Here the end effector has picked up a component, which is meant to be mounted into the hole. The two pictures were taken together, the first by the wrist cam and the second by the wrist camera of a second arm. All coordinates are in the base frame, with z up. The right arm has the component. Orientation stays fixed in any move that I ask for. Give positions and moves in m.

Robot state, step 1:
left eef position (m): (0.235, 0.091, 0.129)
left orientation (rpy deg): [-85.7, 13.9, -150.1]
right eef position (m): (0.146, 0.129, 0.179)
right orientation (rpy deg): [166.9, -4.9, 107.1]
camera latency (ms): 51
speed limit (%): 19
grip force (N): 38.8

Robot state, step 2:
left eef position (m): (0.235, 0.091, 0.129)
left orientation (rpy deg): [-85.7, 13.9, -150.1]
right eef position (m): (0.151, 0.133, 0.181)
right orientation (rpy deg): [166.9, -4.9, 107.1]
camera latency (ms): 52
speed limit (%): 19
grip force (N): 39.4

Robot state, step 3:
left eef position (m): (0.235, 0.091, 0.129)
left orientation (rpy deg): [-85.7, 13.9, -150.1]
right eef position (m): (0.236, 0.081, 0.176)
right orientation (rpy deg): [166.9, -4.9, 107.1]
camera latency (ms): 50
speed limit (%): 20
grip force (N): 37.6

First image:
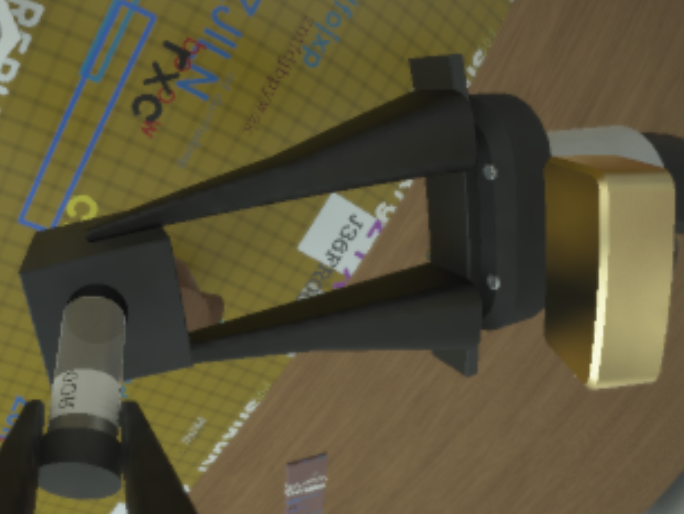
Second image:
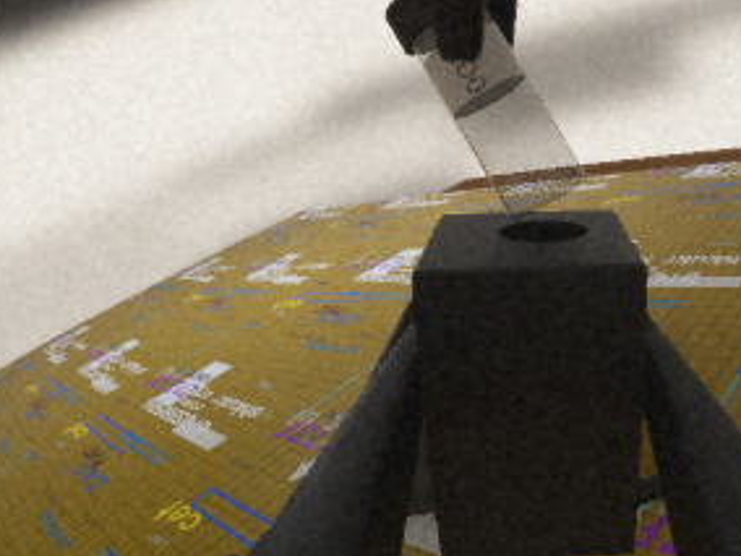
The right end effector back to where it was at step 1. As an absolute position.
(0.146, 0.129, 0.179)

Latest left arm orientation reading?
[-85.7, 13.9, -150.1]
